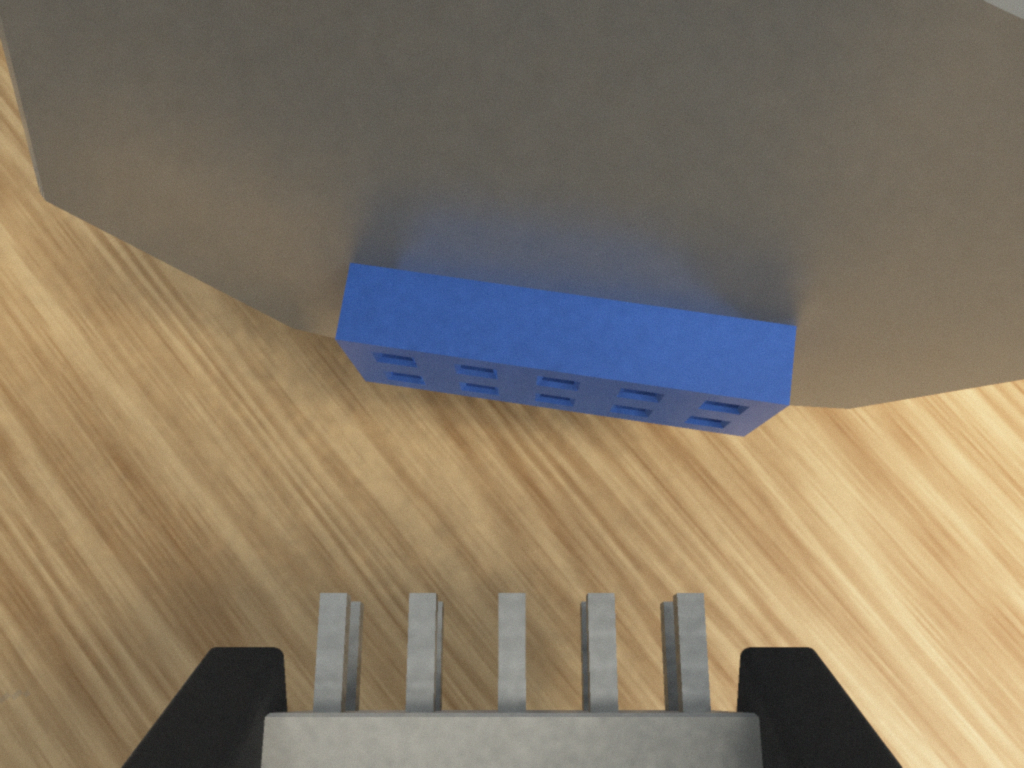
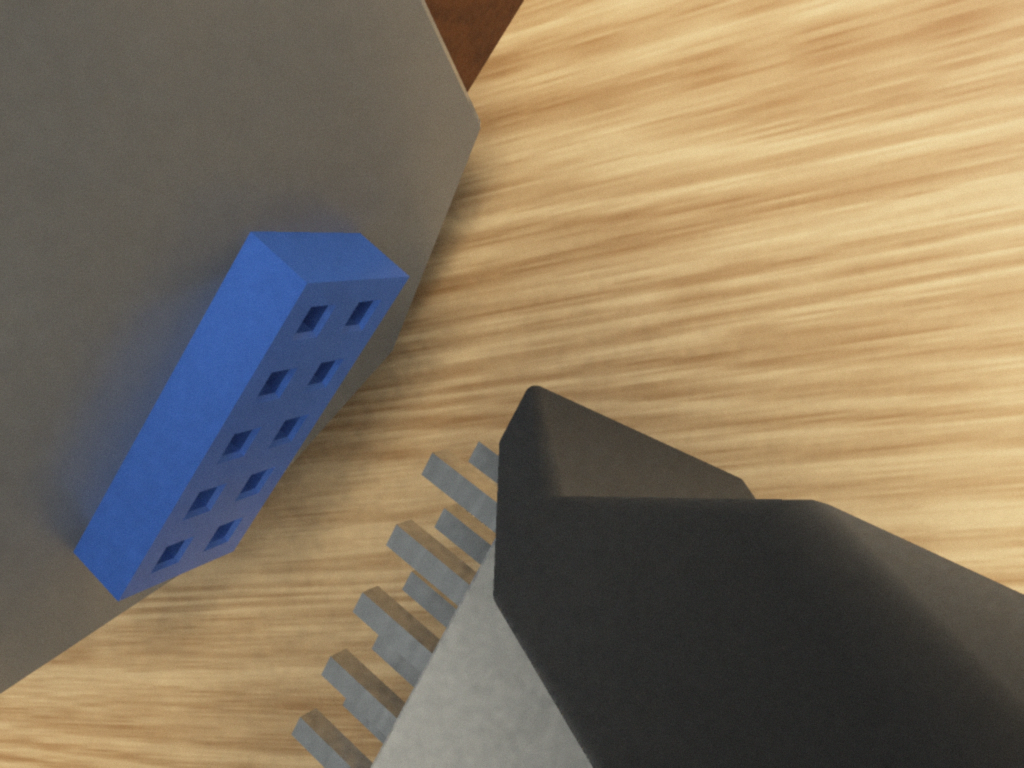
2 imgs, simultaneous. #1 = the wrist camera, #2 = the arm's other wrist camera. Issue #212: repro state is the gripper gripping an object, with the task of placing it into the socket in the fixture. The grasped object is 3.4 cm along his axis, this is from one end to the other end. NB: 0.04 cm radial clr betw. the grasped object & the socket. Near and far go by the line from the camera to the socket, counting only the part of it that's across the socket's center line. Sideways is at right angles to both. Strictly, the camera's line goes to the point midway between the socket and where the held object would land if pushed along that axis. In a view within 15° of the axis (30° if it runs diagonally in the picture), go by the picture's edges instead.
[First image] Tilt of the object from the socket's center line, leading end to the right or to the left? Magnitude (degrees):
left, 9°
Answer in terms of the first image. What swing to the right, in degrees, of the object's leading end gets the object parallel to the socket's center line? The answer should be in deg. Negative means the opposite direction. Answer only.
9
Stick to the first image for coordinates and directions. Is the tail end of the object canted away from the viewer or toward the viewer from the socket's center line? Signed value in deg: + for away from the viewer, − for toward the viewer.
-6
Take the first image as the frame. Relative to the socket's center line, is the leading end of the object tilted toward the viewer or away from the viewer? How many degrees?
away, 6°
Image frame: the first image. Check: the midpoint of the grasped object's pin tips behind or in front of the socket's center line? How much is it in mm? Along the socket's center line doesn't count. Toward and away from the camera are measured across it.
in front, 1.2 mm
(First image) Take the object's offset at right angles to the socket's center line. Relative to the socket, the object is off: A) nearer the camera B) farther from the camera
A
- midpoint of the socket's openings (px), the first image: (556,392)
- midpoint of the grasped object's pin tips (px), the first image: (512,598)
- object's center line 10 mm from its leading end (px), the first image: (512,710)
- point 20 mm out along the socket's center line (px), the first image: (527,593)
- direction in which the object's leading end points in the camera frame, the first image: [0.00, -0.95, 0.31]
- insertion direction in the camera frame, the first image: [0.15, -0.97, 0.21]
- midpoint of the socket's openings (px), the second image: (264,438)
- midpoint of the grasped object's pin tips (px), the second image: (390,587)
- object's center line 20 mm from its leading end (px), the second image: (545,722)
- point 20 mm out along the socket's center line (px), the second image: (398,569)
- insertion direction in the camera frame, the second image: [-0.73, -0.64, 0.24]
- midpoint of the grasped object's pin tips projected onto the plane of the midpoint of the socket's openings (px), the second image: (251,449)
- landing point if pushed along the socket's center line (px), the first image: (543,387)
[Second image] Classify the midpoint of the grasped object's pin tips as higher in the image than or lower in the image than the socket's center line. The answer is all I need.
lower
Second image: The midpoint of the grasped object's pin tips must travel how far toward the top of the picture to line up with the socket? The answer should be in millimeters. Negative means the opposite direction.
1.8
